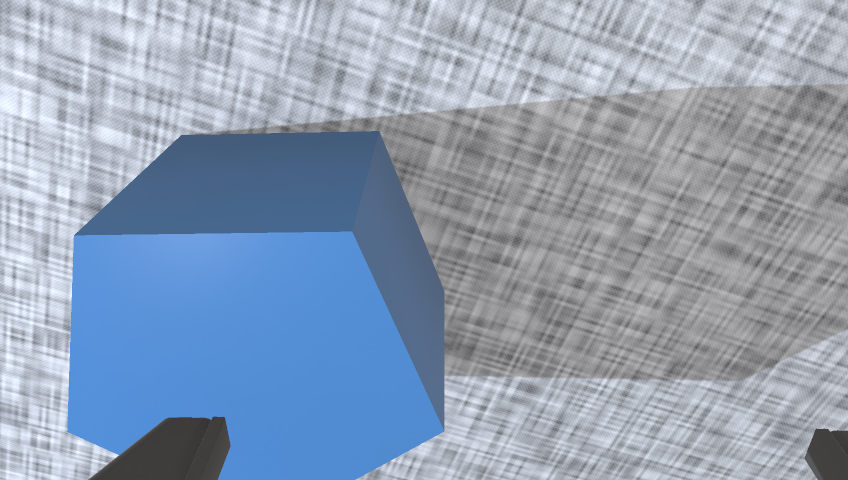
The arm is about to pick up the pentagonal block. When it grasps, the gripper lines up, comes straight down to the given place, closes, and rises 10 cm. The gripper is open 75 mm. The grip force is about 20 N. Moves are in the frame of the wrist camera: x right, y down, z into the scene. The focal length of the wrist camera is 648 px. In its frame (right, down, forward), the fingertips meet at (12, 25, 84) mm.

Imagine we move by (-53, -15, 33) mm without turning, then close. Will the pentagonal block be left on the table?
Yes

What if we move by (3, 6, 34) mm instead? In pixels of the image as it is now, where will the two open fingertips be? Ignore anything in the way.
(303, 410) and (715, 418)

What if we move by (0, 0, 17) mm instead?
(260, 398) and (743, 408)
